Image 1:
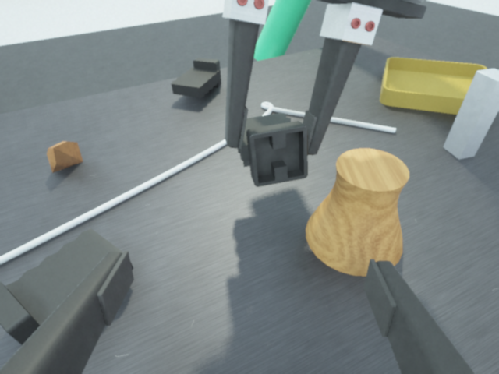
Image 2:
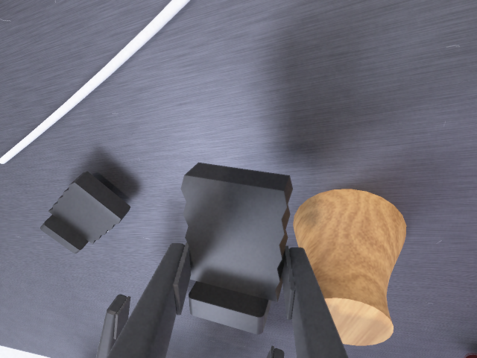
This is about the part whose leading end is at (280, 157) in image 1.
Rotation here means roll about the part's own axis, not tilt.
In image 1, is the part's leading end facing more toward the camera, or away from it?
Toward
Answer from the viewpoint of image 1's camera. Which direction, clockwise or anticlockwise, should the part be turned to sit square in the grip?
Clockwise
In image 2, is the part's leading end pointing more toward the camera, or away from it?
Away
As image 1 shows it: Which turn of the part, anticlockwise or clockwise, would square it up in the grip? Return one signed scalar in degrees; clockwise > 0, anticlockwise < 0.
15.6
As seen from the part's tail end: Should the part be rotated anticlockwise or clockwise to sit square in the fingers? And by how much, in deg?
Anticlockwise, 15.6 degrees
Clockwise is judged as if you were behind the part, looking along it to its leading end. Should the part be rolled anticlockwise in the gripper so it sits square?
Yes
